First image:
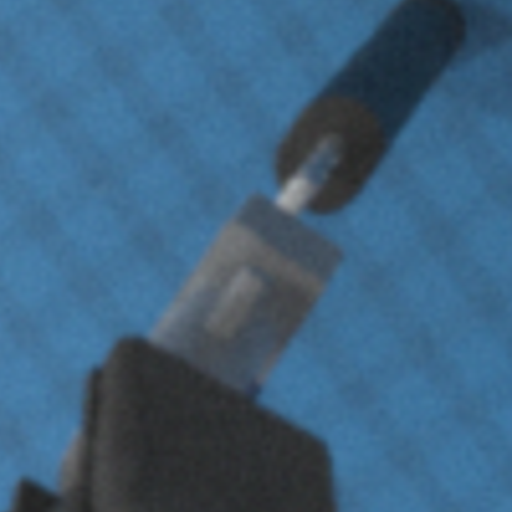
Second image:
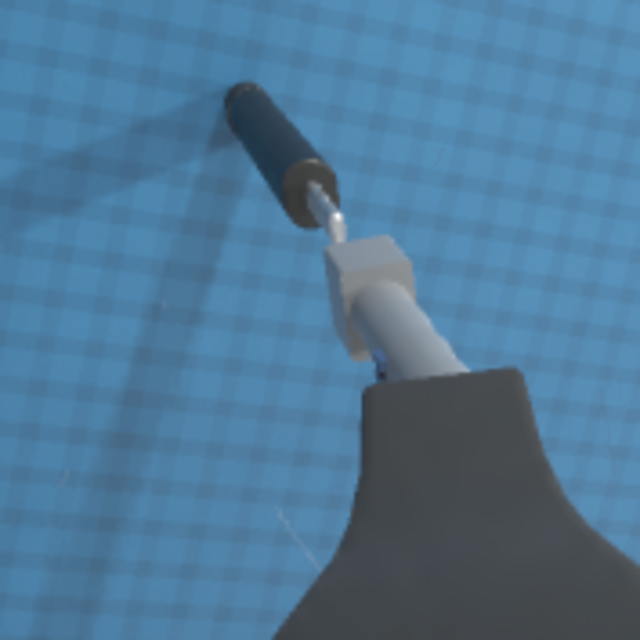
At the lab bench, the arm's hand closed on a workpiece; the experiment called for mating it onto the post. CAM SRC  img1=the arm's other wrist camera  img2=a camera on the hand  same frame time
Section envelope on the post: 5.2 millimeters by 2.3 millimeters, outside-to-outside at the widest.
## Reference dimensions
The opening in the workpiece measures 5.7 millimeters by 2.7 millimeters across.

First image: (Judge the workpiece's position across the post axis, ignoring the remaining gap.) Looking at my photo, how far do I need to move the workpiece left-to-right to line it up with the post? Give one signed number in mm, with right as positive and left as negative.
-2 mm
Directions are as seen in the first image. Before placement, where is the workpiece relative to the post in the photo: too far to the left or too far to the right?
It's too far to the right.
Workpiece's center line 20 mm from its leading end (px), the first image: (218, 339)
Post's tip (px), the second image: (338, 230)
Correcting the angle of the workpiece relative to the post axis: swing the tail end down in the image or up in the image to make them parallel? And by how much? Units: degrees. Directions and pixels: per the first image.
0°
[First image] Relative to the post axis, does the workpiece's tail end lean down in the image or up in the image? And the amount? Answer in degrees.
0°
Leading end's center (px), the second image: (361, 282)
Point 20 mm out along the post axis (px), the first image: (253, 251)
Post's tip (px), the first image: (290, 203)
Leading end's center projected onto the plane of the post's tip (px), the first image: (308, 215)
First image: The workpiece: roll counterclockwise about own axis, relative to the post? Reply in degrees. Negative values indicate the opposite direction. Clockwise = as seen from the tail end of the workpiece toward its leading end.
0
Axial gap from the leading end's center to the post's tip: 26 mm
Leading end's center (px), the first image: (261, 279)
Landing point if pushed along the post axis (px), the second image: (326, 233)
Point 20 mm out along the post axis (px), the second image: (366, 267)
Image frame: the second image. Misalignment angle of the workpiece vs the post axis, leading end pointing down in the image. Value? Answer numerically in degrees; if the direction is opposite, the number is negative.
0
